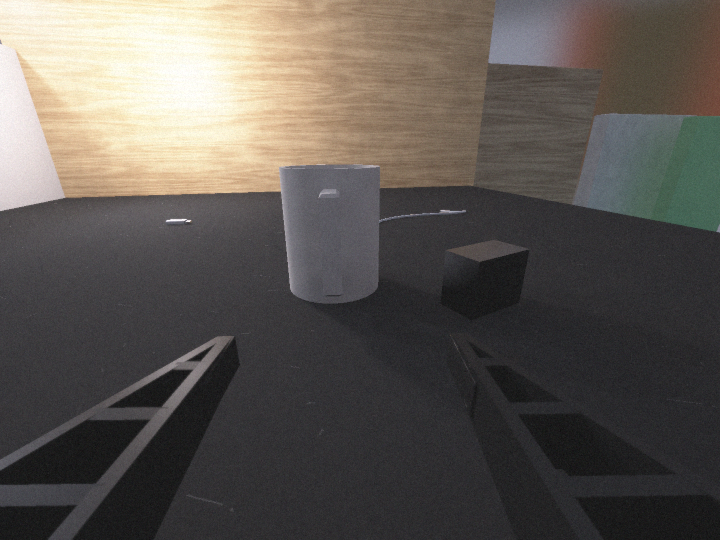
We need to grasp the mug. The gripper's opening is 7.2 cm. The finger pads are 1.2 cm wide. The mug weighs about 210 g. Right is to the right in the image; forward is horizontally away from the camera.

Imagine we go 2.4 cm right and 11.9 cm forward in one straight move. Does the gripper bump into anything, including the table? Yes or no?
Yes
